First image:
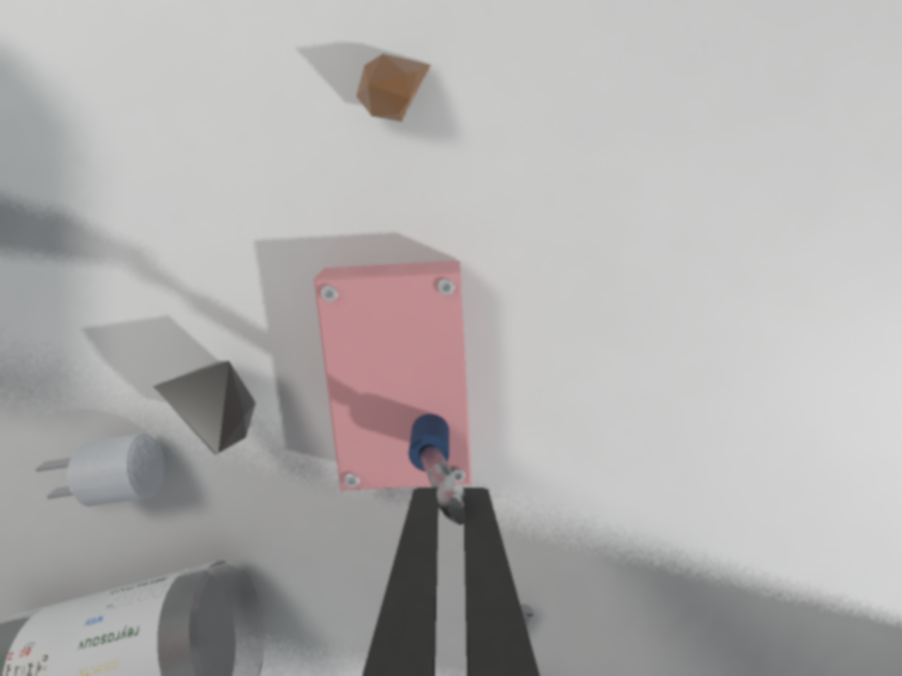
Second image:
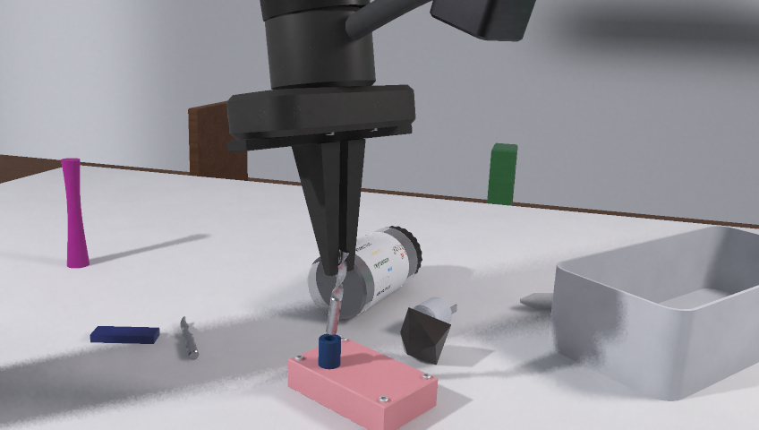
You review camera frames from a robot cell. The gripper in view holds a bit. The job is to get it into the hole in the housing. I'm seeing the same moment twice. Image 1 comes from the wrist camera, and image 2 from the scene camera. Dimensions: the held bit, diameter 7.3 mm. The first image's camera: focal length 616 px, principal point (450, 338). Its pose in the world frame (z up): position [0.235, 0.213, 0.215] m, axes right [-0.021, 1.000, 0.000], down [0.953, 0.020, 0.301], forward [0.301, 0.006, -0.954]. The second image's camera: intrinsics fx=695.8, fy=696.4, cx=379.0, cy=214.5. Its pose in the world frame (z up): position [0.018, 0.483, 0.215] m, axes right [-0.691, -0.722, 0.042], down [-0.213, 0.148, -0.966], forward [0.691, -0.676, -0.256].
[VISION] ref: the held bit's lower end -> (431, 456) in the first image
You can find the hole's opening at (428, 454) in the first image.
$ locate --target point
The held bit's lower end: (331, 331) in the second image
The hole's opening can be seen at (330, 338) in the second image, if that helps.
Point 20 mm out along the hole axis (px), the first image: (426, 483)
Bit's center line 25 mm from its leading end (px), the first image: (438, 472)
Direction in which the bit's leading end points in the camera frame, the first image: [-0.13, -0.01, 0.99]
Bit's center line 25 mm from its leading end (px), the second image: (335, 302)
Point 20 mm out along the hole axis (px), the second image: (330, 309)
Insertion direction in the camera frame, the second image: [-0.04, 0.97, 0.26]
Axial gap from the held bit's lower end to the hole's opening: 6 mm
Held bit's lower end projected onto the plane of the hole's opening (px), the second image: (331, 339)
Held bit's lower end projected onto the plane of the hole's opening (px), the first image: (431, 448)

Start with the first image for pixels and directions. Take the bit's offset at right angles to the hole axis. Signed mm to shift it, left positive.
1 mm

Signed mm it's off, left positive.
-1 mm

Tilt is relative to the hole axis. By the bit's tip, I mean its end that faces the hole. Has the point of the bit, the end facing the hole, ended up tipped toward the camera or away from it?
Away from it

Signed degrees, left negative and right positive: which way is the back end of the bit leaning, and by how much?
+6.1°

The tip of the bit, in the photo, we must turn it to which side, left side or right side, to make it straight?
right

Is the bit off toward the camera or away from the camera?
toward the camera

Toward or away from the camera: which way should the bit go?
Away from the camera
